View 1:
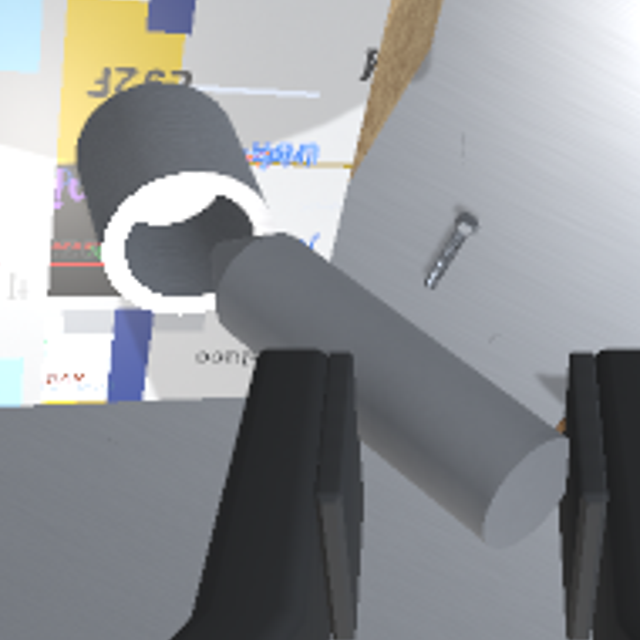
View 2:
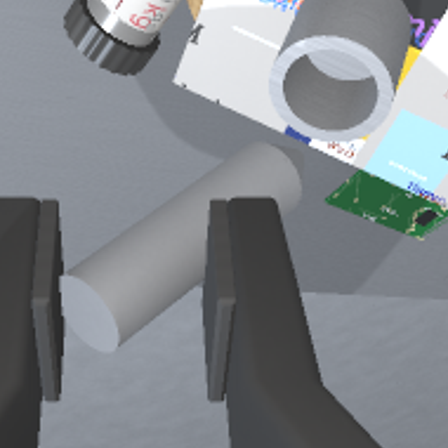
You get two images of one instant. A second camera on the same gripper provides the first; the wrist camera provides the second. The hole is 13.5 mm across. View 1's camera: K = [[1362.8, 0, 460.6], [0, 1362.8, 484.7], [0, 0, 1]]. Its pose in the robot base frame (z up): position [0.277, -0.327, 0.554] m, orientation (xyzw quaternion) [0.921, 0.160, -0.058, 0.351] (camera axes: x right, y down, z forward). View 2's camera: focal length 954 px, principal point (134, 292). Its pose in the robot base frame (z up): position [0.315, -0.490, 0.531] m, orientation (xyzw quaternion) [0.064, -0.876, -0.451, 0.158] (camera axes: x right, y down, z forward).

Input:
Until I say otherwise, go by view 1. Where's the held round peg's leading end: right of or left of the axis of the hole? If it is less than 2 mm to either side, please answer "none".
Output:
Right

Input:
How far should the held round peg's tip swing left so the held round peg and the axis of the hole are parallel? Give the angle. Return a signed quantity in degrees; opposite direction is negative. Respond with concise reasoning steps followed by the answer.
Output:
Tip at (220, 251)
30 mm back along its center line: (434, 418)
If it were straight, that would be at (303, 472)
The difference has a component of 143.7 px right
At about 11.96 px/mm, that's 143.7 / 11.96 = 12.0 mm
Its rear end leans asin(12.0 / 30) = 24° that way, so its tip points left
=> -24

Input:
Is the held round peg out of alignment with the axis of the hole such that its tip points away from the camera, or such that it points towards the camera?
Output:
Towards

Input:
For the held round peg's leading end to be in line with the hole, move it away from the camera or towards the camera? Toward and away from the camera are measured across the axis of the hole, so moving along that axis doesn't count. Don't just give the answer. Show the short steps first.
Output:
View 1: tip at (220, 251), hole at (190, 246)
View 2: tip at (298, 156), hole at (329, 91)
Let g be the gap along the axis, d the offset away from view 1's camera, and s the offset to the right in view 1
s ≈ 2.5 mm
In view 1 it looks 1.4 mm out along the axis: 0.62 g + 0.78 d - 0.01 s = 1.4
In view 2 it looks 9.7 mm out along the axis: 0.58 g - 0.78 d + 0.23 s = 9.7
Solving: g = 8.8 mm, d = -5.2 mm
=> Away
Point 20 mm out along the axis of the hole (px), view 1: (236, 375)
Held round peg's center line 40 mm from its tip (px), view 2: (95, 307)
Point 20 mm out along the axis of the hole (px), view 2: (297, 178)
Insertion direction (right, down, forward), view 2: [0.34, -0.69, 0.64]
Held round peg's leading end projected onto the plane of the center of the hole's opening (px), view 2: (311, 120)
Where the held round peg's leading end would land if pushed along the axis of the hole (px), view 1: (200, 199)

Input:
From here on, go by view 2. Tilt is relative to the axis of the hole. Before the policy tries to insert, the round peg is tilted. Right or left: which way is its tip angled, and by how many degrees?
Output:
Right, 24 degrees
